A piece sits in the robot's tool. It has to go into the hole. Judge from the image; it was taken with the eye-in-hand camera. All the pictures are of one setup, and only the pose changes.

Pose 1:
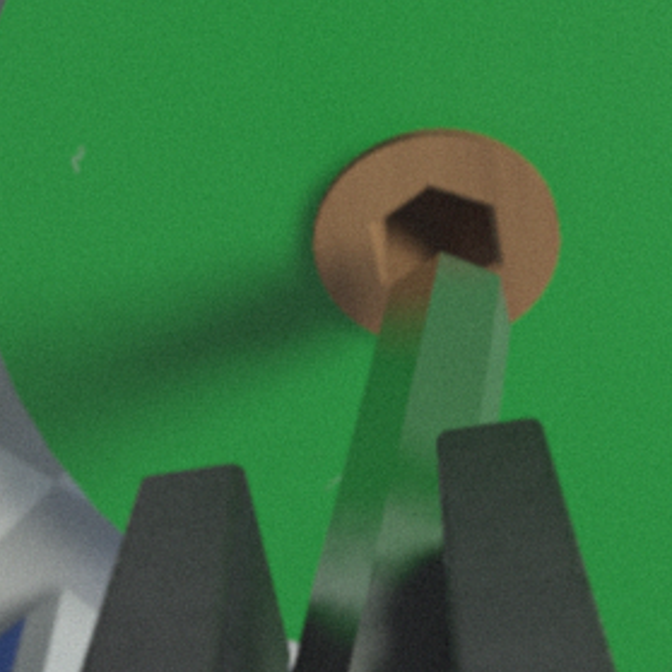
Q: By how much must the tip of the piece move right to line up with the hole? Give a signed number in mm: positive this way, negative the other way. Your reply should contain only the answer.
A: -0.7
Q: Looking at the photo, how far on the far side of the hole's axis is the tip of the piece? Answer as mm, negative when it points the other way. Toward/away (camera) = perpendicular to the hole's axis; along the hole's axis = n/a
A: 1.2
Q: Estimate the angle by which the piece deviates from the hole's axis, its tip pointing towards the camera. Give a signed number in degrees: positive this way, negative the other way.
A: 0
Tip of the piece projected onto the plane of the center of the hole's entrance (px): [447, 257]

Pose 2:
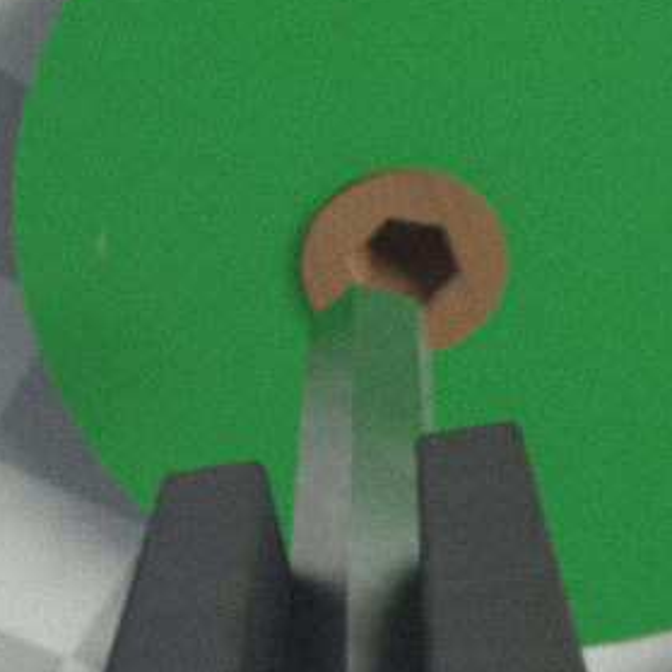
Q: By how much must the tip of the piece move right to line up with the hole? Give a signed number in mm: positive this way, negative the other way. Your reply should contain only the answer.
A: 3.0
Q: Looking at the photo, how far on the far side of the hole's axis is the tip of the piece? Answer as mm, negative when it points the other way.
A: -8.7
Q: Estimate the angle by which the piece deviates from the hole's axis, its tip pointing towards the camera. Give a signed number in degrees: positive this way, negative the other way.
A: 0
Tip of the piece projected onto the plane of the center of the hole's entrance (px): [369, 180]

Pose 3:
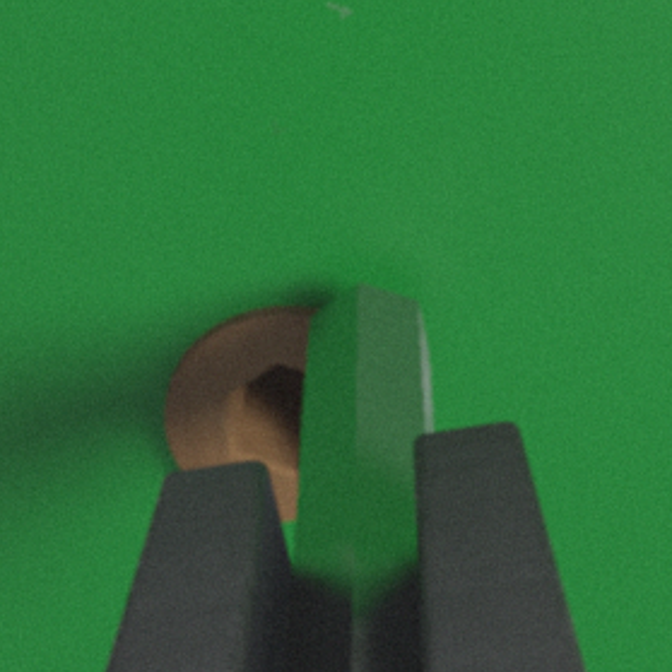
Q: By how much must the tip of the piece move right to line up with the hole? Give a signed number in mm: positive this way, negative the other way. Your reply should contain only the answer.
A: -5.8
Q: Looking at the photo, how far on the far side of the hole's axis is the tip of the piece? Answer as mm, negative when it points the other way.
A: -8.7
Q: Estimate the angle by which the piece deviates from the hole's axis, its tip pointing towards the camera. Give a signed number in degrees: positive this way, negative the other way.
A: 0
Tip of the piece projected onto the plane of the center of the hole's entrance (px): [369, 325]

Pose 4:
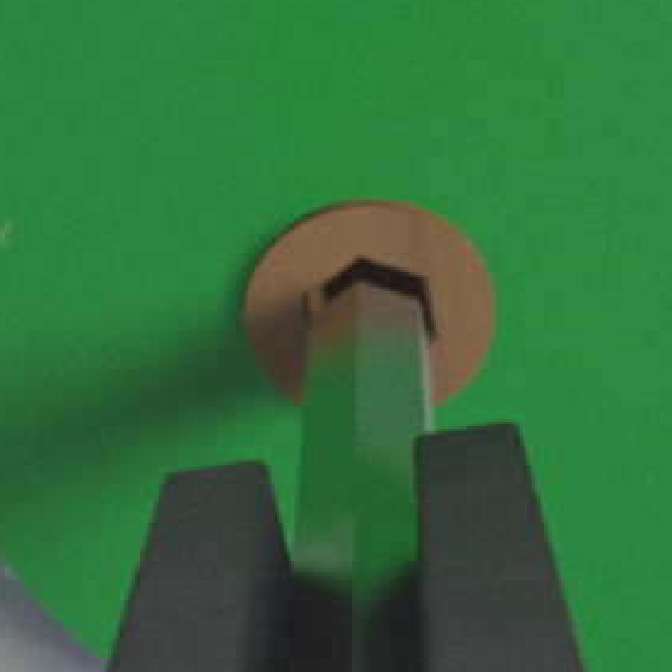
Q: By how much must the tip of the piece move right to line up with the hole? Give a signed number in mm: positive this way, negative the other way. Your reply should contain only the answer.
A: 0.0
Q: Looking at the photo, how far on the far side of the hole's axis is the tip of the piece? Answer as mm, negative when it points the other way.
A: 0.0
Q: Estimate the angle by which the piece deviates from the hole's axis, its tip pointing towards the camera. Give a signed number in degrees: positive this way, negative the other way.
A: 0
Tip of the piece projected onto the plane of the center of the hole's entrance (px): [369, 318]

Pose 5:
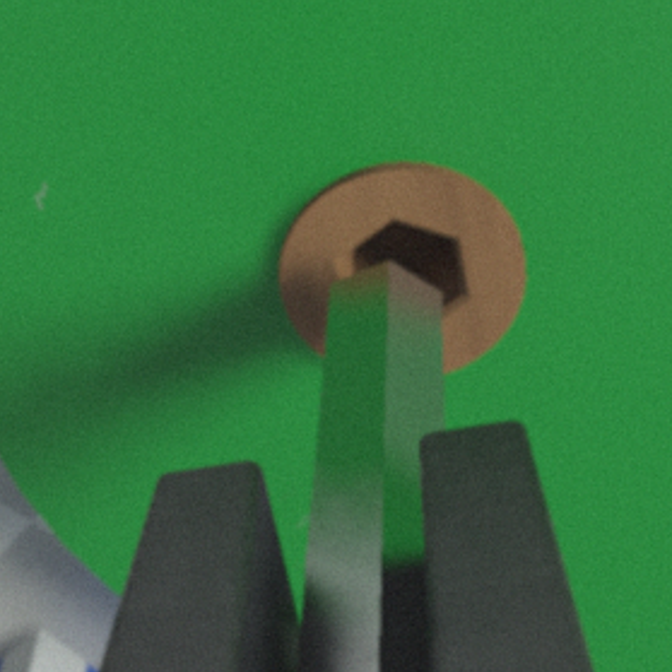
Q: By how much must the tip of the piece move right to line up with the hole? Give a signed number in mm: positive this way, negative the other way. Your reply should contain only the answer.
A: 1.5
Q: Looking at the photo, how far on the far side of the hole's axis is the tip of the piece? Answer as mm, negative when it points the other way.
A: 0.0
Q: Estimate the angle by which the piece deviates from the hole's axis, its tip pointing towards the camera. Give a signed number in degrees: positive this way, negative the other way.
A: 1
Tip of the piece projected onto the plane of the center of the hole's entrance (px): [382, 280]

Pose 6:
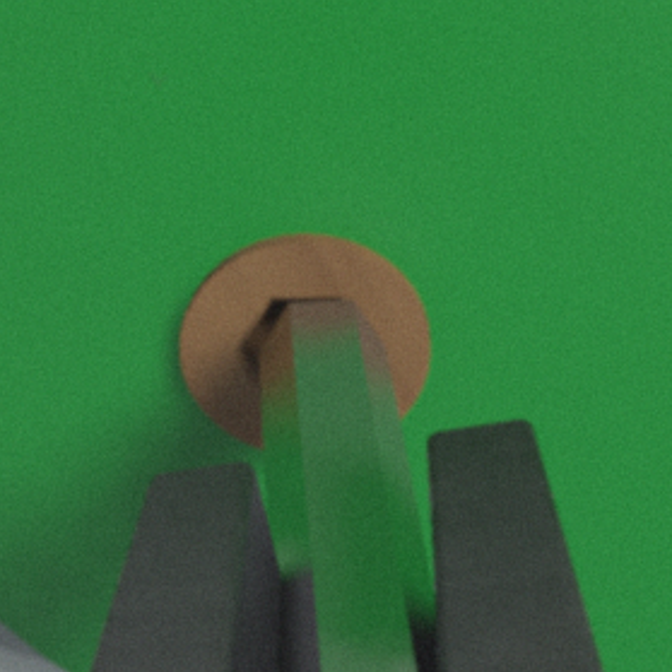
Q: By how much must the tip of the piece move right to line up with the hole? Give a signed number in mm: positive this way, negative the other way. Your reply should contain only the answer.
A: -1.2
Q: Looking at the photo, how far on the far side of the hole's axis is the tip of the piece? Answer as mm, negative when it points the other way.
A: -1.5
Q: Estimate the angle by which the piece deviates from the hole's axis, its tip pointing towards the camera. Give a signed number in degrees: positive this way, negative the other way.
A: -2
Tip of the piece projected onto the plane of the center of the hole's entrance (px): [322, 337]

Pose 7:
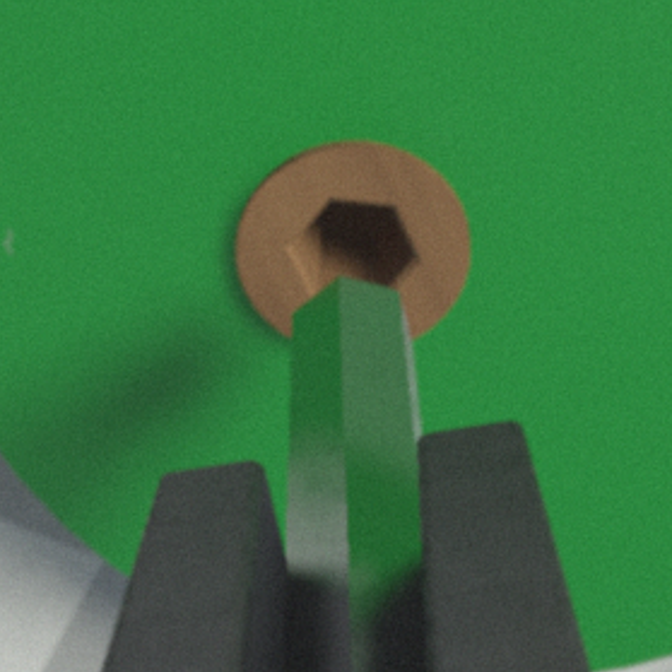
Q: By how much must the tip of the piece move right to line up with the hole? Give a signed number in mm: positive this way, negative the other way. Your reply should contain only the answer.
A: 0.0
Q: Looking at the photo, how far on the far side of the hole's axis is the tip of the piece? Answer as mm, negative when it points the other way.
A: 0.0
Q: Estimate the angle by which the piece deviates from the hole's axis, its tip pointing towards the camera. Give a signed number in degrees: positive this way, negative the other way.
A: 1
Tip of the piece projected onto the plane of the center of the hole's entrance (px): [353, 253]

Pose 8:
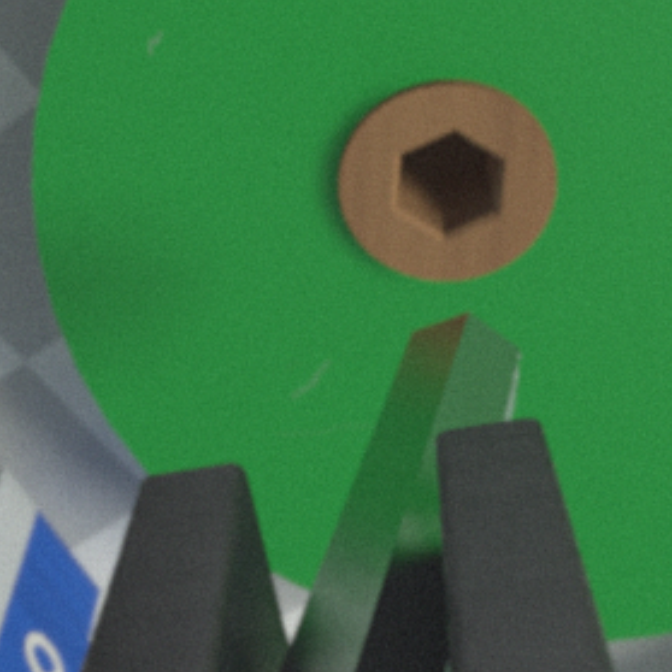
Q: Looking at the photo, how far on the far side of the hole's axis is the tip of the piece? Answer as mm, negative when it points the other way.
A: 4.1
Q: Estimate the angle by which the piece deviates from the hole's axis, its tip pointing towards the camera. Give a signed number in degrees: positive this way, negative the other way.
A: -7
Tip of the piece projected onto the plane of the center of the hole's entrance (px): [450, 228]
